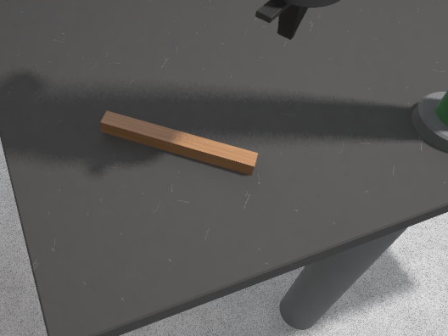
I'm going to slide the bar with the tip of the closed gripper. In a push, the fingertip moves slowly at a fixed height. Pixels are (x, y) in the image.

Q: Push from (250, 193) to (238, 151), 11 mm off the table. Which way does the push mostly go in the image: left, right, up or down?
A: up

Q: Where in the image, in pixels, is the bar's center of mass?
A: (176, 142)

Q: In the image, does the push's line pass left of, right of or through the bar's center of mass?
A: Right of it

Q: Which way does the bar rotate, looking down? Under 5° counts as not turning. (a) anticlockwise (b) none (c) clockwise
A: a
